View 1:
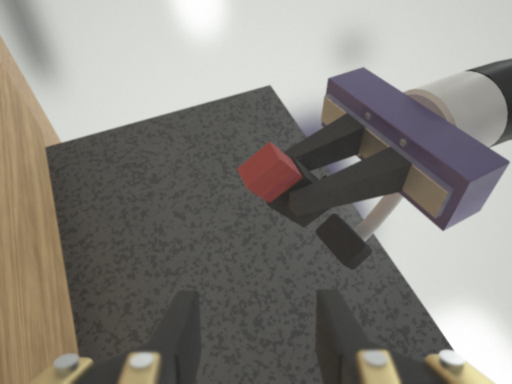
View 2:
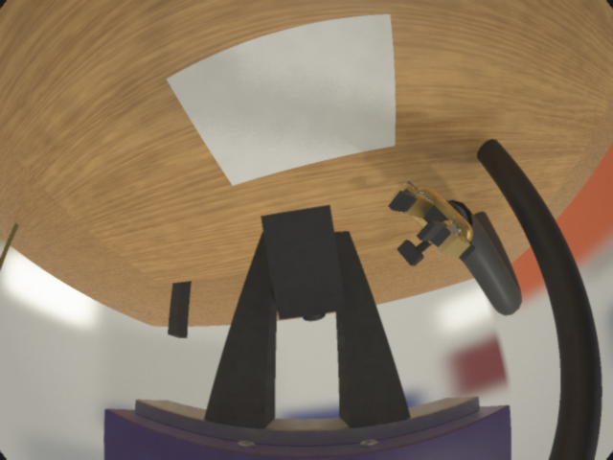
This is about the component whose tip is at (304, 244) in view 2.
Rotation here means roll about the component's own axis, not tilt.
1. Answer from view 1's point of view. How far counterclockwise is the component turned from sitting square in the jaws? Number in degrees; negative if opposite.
-9
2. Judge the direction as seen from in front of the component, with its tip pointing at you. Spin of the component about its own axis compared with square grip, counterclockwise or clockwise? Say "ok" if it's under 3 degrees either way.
clockwise
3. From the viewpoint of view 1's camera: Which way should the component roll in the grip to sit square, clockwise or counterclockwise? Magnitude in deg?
9 degrees counterclockwise
